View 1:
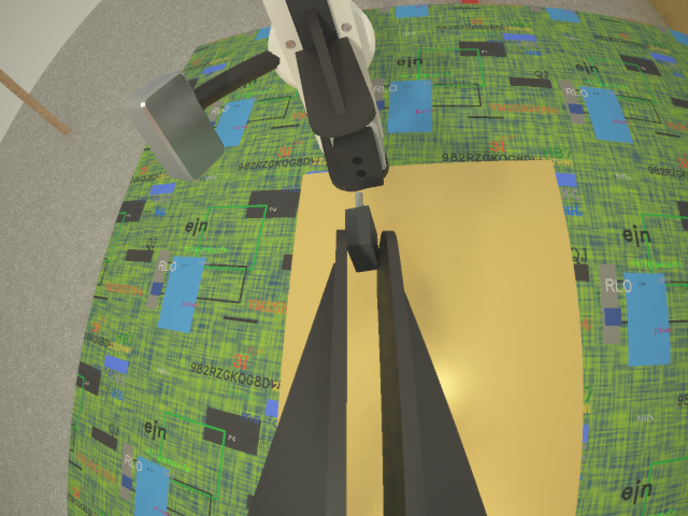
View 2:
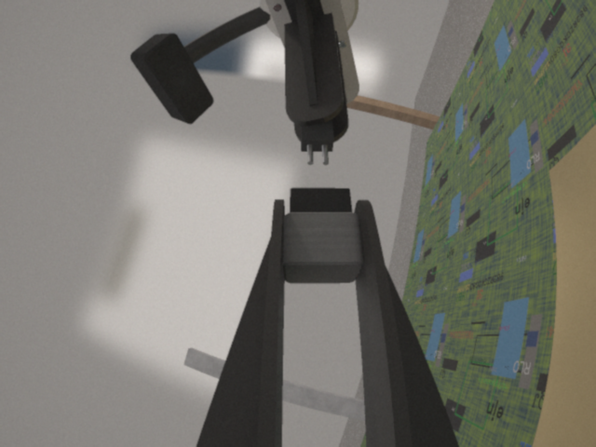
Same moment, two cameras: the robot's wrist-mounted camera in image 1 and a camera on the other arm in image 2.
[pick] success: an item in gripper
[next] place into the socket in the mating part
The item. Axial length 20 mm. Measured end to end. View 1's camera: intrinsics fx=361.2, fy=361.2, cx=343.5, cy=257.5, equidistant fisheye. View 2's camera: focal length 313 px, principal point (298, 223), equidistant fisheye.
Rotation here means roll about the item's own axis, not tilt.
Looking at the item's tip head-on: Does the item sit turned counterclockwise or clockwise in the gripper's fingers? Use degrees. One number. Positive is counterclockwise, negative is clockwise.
-17

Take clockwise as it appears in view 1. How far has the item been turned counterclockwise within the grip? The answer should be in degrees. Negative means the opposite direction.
17

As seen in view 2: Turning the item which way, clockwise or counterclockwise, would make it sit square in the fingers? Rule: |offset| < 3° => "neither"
Counterclockwise

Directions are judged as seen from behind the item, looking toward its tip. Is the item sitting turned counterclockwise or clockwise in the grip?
Counterclockwise
